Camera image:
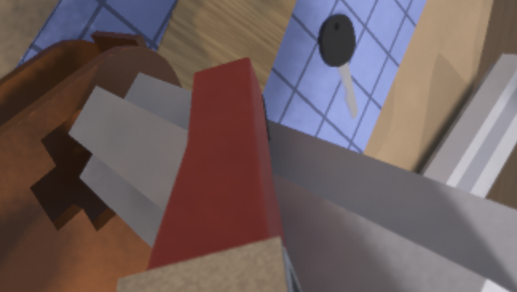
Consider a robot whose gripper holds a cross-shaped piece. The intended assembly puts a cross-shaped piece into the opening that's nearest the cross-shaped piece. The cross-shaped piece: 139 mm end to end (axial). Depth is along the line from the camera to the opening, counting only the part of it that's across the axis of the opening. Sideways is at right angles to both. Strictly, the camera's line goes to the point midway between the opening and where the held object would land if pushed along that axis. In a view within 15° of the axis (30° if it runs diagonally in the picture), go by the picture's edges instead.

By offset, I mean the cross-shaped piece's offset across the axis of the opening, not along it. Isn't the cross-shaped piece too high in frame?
Yes
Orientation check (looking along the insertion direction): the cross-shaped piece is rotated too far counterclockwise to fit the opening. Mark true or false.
True
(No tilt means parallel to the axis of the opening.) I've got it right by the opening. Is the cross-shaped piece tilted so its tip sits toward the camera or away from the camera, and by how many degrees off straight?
Tip away from the camera, 11.6°
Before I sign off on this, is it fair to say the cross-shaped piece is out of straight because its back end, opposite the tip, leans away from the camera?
No
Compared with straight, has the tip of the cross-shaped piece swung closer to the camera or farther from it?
farther
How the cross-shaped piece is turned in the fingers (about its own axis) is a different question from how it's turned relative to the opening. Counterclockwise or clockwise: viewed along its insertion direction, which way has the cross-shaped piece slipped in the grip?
It has slipped counterclockwise in the grip.
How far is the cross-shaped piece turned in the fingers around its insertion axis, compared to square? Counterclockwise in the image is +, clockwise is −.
30.3°
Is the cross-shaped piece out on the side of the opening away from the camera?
Yes
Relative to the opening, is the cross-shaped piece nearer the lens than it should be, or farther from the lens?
Farther
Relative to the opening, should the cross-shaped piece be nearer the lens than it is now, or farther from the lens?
Nearer
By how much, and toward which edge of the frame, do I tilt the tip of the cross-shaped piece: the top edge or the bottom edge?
6.6° toward the bottom edge
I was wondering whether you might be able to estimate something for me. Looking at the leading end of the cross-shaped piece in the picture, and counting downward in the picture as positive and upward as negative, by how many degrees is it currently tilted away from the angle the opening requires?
-6.6°
